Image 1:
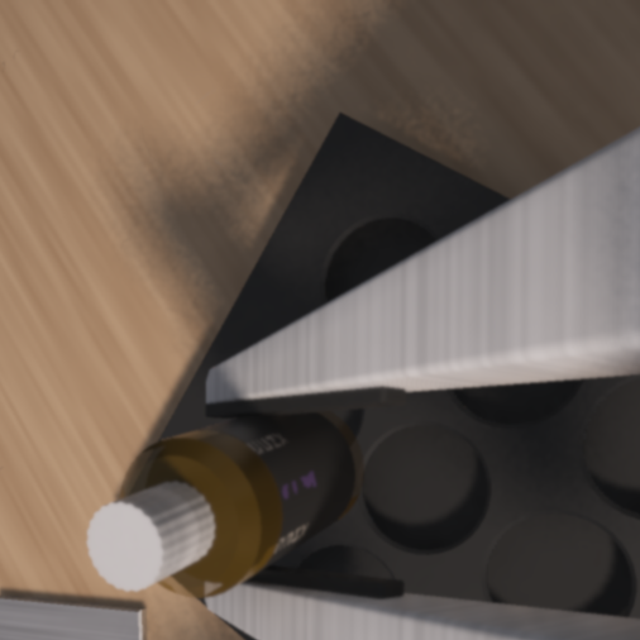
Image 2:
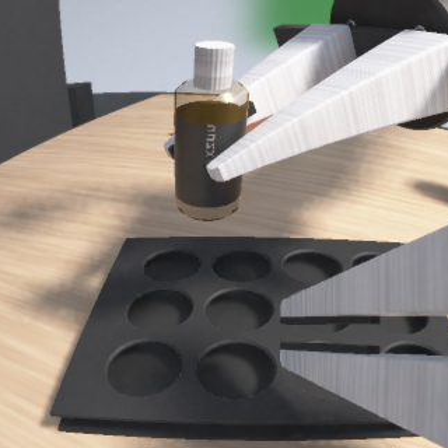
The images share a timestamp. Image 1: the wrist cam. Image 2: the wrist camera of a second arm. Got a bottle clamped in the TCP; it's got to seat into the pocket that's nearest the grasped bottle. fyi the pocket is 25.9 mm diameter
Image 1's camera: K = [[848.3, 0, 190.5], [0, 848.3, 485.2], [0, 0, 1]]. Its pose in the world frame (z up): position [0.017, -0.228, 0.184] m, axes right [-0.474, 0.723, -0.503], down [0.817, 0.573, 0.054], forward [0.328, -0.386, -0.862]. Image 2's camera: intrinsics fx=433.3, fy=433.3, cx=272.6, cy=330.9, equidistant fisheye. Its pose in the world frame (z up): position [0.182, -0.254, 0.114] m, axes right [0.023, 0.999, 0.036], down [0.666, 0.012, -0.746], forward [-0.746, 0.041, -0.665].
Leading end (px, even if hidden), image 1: x=307, y=464
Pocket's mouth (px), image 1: x=421, y=488
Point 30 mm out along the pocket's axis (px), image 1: x=375, y=498
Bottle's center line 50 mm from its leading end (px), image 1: x=141, y=539
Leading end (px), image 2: x=207, y=206
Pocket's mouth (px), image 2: x=238, y=308
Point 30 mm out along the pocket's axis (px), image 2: x=237, y=239
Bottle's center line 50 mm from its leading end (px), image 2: x=213, y=57
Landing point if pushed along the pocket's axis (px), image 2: x=213, y=306
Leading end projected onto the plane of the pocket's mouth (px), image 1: x=384, y=457
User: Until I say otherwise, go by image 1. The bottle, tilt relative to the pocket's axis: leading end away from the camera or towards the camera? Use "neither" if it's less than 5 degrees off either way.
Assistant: neither
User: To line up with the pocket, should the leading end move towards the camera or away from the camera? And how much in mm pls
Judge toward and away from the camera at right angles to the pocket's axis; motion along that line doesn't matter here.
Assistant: Towards, 6.7 mm
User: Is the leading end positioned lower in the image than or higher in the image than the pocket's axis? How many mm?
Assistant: Higher, 7.3 mm
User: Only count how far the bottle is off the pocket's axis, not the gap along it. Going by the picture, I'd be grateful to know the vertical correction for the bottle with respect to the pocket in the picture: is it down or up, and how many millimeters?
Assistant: Down, 7.3 mm
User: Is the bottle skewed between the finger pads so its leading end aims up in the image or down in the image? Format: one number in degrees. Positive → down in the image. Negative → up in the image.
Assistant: -11
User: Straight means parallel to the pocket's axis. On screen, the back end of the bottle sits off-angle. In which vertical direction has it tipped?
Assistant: Down
